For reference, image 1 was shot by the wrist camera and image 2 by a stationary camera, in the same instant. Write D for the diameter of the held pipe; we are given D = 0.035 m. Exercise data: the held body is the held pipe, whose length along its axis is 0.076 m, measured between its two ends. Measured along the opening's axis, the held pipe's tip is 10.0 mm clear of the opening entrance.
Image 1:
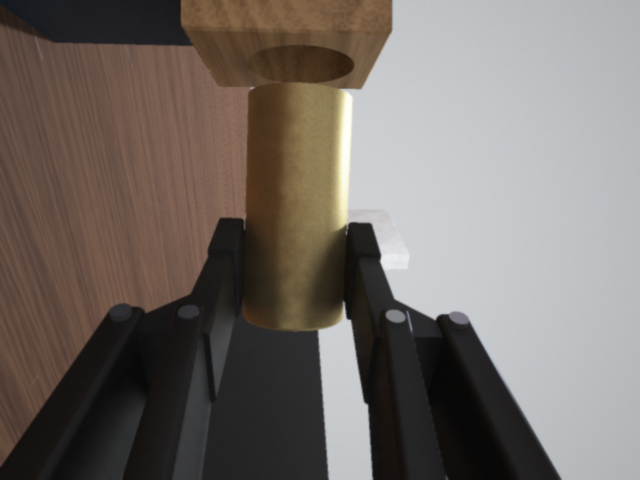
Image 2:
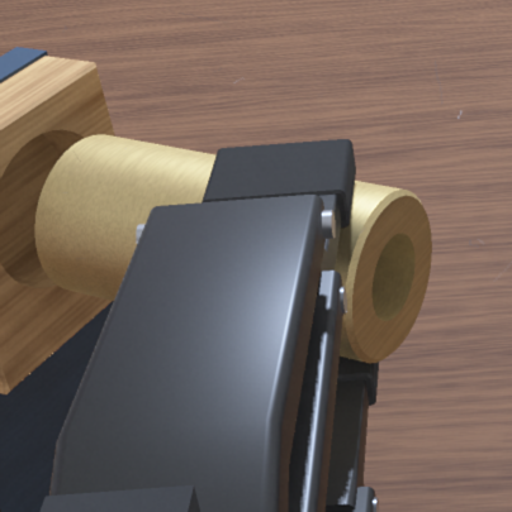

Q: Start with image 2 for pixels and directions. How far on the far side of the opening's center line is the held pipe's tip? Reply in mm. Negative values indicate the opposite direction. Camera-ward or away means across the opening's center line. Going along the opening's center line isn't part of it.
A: 1.2
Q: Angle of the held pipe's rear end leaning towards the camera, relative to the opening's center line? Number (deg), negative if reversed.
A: -2
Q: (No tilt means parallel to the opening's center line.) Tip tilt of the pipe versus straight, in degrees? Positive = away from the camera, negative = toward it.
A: -2°
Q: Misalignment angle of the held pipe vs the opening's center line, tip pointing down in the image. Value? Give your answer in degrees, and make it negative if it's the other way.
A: -1
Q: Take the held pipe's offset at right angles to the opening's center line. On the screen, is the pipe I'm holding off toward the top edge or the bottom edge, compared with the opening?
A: top
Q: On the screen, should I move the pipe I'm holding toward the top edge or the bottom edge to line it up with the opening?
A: bottom
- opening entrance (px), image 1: [300, 66]
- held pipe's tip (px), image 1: [300, 98]
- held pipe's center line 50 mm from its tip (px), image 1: [295, 245]
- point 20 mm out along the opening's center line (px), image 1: [300, 127]
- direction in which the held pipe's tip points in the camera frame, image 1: [0.04, -1.00, -0.08]
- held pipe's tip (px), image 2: [92, 212]
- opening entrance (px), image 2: [52, 209]
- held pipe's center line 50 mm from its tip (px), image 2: [285, 253]
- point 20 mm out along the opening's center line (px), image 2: [123, 222]
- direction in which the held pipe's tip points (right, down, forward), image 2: [-0.91, -0.15, 0.38]
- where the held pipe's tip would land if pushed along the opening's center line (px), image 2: [57, 206]
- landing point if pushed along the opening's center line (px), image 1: [300, 68]
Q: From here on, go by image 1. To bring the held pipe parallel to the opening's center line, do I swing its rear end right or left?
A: right
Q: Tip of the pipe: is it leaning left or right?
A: Right.
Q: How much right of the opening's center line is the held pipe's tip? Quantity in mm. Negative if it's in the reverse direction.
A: -0.1
